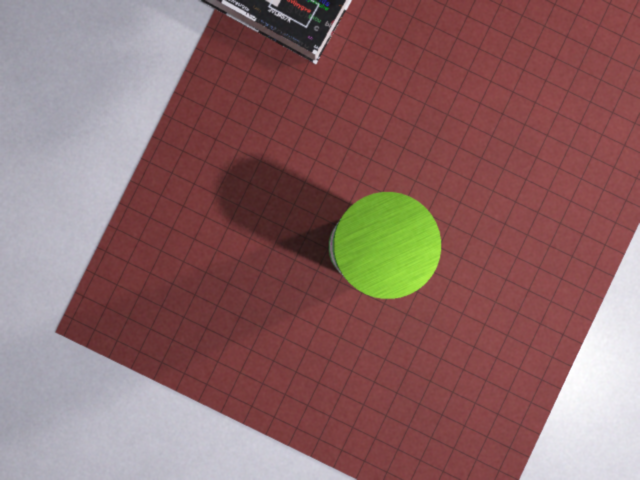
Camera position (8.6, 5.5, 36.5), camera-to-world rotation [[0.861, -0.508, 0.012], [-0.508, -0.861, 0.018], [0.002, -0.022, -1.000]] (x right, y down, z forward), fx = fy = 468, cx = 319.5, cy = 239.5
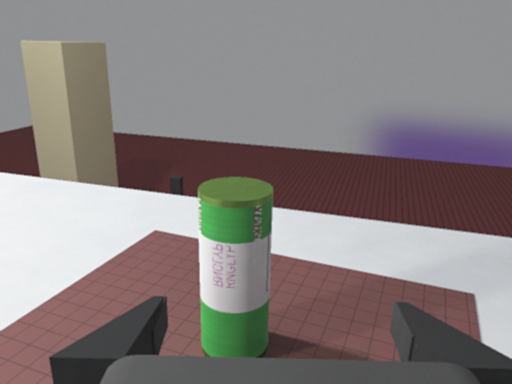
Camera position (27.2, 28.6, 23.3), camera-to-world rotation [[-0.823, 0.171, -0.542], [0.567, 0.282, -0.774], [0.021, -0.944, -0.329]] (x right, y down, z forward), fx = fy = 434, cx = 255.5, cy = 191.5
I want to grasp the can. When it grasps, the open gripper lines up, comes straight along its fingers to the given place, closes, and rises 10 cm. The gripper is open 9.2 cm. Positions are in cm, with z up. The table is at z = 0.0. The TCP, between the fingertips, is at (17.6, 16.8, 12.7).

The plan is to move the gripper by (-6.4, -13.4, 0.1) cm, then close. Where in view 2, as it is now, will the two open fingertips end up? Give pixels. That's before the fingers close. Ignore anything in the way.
(174, 190) and (300, 193)

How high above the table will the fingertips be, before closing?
12.8 cm

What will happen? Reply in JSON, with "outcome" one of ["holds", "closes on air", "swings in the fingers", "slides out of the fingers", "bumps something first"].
{"outcome": "holds"}
